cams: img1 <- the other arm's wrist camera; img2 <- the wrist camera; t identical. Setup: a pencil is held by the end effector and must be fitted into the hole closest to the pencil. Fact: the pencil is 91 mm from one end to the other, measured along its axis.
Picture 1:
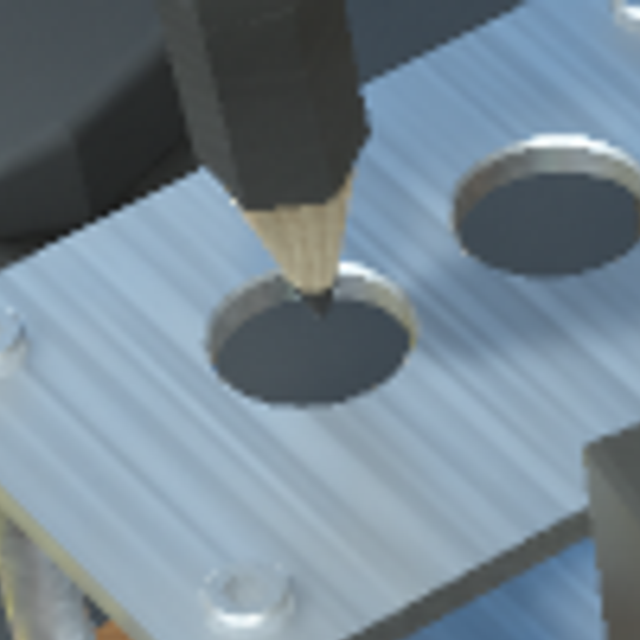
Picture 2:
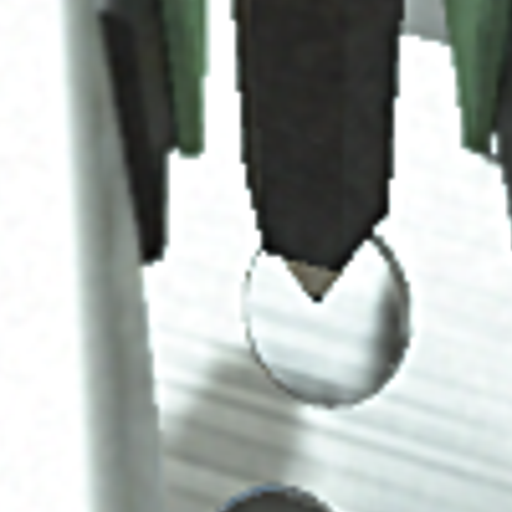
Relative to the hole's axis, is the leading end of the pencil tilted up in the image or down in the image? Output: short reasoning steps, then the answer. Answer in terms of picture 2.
Leading end at (316, 296)
30 mm back along its center line: (315, 74)
If it were straight, that would be at (396, 167)
The difference has a component of 94.8 px up in the image
At about 18.25 px/mm, that's 94.8 / 18.25 = 5.2 mm
Its top leans asin(5.2 / 30) = 10° that way, so its leading end points down in the image
Final answer: down
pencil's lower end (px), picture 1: (321, 310)
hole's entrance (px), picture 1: (311, 334)
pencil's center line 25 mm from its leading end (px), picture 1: (256, 27)
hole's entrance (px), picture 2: (328, 304)
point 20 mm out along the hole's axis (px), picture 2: (377, 229)
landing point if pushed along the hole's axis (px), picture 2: (311, 304)
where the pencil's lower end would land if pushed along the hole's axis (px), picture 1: (326, 342)
